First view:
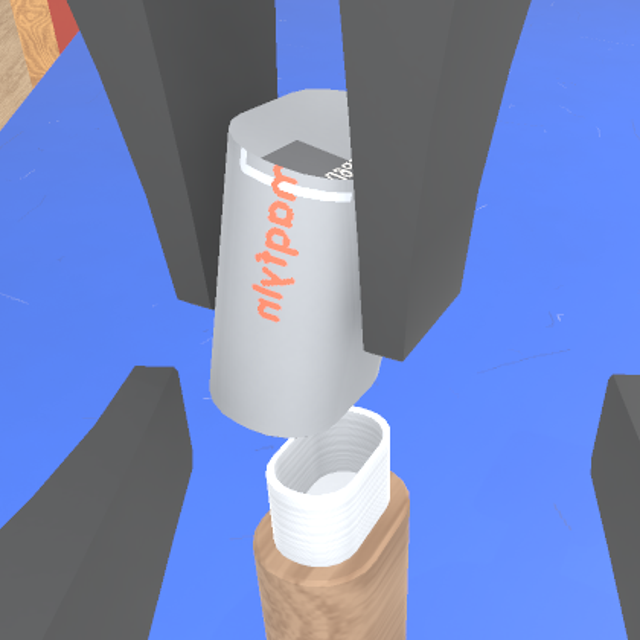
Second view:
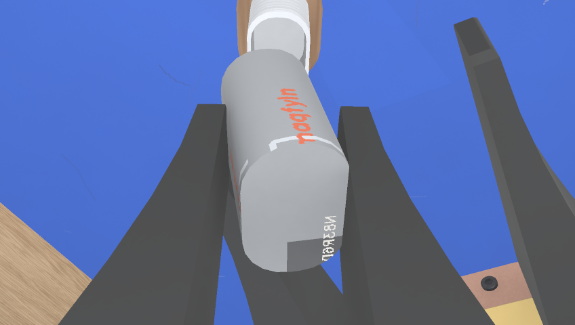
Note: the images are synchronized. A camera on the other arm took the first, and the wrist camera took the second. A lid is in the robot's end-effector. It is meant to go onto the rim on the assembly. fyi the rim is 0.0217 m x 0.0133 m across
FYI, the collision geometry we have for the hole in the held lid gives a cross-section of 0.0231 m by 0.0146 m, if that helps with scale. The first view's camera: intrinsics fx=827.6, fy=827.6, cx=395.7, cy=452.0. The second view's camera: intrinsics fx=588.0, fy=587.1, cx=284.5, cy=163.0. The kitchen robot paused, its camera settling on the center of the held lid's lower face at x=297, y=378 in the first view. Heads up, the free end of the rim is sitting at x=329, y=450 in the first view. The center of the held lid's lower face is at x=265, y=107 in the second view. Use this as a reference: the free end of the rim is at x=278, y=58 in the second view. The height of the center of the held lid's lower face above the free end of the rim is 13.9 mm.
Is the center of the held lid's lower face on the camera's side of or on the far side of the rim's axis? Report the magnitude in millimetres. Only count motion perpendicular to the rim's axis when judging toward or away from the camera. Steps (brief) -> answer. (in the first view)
The first view: leading end at x=297, y=378, rim at x=329, y=450
The second view: leading end at x=265, y=107, rim at x=278, y=58
Let g be the gap along the axis, d the offset away from the first view's camera, and s the offset to the right in the first view
s ≈ -3.8 mm
In the first view it looks 9.6 mm out along the axis: 0.76 g + 0.65 d + 0.01 s = 9.6
In the second view it looks 9.7 mm out along the axis: 0.49 g - 0.73 d - 0.47 s = 9.7
Solving: g = 13.9 mm, d = -1.5 mm
Answer: 1.5 mm to the camera's side
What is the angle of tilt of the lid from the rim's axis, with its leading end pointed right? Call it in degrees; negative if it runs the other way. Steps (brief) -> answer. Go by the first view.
Leading end at x=297, y=378
30 mm back along its center line: x=332, y=156
If it were straight, that would be at x=278, y=148
The difference has a component of 53.5 px right
At about 9.36 px/mm, that's 53.5 / 9.36 = 5.7 mm
Its rear end leans asin(5.7 / 30) = 11° that way, so its leading end points left
Answer: -11
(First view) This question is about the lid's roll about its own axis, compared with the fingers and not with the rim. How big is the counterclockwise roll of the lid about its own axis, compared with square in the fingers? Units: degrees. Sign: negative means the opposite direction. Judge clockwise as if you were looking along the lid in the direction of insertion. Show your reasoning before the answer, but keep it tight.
Across its leading end, its midline runs from x=241, y=351 to x=354, y=404
Square in the fingers, that would run from x=242, y=351 to x=354, y=405
So it's rolled about 0°
Answer: 0
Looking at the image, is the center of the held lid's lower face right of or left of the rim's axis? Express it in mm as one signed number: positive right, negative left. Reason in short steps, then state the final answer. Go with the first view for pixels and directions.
Leading end at x=297, y=378, rim at x=329, y=450
Gap along the axis ≈ 13.9 mm
Pushed straight on, it lands at x=304, y=458
Its miss has a component of 26.5 px left
Scale that way ≈ 7.05 px/mm
Offset = 26.5 / 7.05 = 3.8 mm
Answer: -3.8
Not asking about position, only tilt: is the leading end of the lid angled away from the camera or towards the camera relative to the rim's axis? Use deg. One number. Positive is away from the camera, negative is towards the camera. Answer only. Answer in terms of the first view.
2
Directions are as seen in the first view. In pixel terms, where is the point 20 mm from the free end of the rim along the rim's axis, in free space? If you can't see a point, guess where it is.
x=323, y=330
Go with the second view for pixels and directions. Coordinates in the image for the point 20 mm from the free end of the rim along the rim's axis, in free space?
x=276, y=111
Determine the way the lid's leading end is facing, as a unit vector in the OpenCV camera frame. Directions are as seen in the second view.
[-0.18, -0.57, 0.80]
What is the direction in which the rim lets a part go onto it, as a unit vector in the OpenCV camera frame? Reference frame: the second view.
[0.01, -0.64, 0.77]
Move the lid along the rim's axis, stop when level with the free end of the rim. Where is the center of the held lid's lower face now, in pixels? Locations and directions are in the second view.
x=267, y=71
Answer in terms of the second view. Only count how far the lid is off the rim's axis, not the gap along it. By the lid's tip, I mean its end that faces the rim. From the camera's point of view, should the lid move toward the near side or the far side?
Toward the near side.
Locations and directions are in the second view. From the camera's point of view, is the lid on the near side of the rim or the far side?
The far side.
